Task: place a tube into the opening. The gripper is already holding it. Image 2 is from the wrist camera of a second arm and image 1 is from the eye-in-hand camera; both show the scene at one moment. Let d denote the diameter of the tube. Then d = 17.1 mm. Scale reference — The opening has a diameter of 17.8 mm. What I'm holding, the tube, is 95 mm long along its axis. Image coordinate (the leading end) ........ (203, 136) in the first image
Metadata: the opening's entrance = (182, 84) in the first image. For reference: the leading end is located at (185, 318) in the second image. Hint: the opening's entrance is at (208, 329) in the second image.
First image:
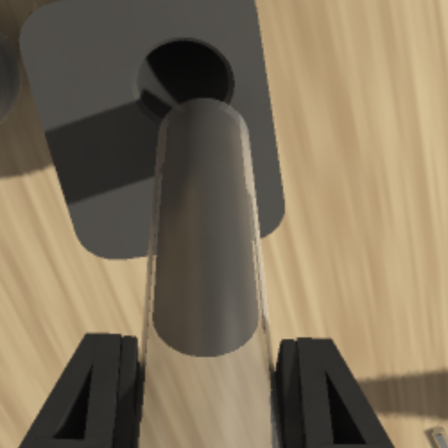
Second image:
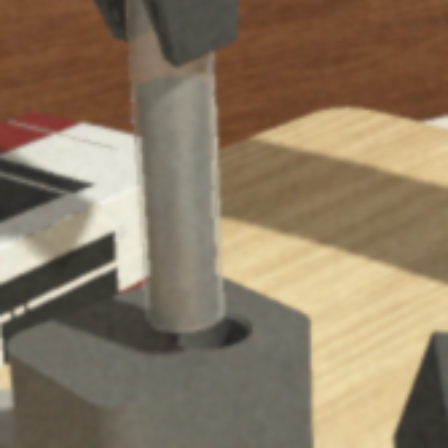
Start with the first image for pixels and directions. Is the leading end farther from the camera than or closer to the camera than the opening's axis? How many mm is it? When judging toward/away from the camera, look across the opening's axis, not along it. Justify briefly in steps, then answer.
The first image: leading end at (203, 136), opening at (182, 84)
The second image: leading end at (185, 318), opening at (208, 329)
Let g be the gap along the axis, d the offset away from the first image's camera, and s the offset to the right in the first image
s ≈ 4.2 mm
In the first image it looks 9.6 mm out along the axis: 0.41 g + 0.91 d - 0.03 s = 9.6
In the second image it looks 2.7 mm out along the axis: 0.9 g - 0.21 d - 0.39 s = 2.7
Solving: g = 6.6 mm, d = 7.7 mm
Final answer: 7.7 mm farther
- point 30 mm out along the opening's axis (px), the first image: (178, 161)
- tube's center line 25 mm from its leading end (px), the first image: (204, 207)
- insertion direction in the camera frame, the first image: [-0.02, -0.60, 0.80]
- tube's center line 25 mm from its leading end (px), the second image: (179, 212)
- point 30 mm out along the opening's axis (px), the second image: (202, 205)
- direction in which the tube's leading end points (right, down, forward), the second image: [0.06, 0.93, 0.36]
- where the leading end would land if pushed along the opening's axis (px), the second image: (186, 345)
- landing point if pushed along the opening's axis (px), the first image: (203, 120)
